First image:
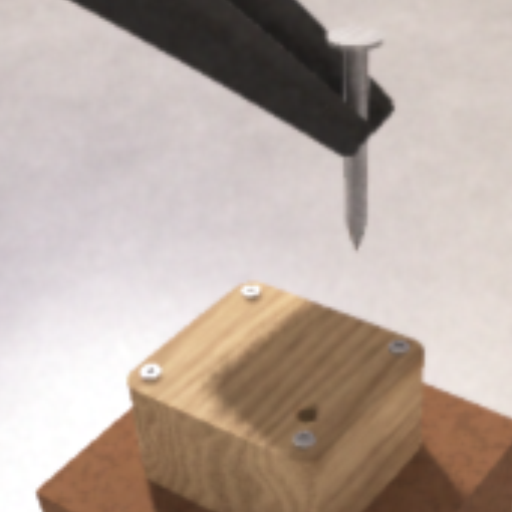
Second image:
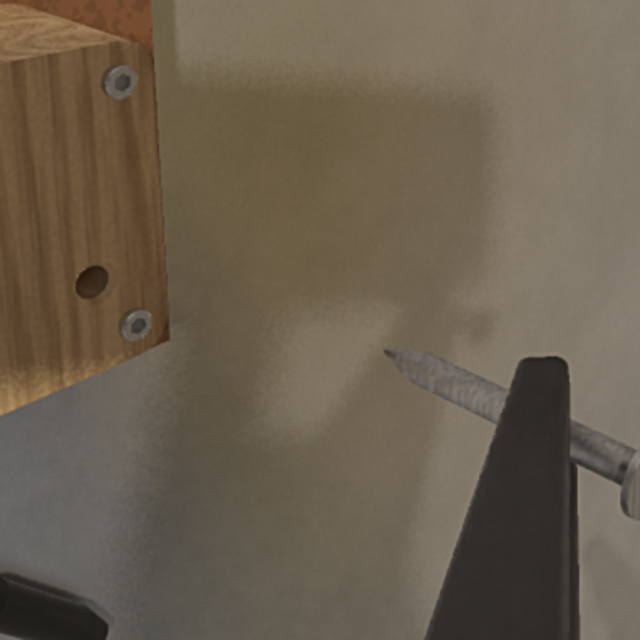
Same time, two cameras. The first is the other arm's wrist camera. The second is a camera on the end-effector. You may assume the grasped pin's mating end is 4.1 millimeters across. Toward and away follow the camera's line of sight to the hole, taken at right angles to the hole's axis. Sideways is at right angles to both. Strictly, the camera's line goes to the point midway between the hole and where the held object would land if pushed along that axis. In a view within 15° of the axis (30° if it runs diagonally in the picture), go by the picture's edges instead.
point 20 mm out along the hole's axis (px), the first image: (303, 335)
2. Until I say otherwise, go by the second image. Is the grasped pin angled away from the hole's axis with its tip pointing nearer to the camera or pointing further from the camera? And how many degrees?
0 deg
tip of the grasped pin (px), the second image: (385, 350)
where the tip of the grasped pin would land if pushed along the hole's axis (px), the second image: (175, 249)
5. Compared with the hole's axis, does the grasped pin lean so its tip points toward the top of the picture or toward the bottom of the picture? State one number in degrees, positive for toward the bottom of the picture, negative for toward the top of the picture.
0
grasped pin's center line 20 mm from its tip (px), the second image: (504, 408)
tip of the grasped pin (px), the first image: (356, 249)
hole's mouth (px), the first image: (307, 412)
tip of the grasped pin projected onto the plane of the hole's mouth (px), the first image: (358, 431)
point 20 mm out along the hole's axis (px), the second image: (183, 331)
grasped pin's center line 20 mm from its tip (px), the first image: (355, 150)
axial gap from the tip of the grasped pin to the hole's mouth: 43.8 mm
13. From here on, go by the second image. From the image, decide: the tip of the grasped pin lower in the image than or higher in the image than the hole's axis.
higher
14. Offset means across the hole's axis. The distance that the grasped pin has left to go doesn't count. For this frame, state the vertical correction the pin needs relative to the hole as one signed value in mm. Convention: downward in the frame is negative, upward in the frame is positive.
-8.9 mm
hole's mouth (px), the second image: (95, 284)
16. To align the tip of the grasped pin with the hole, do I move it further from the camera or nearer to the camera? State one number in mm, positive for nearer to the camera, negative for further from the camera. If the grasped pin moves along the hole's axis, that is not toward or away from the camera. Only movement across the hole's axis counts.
8.7
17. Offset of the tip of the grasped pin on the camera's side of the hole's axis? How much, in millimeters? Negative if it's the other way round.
-8.7
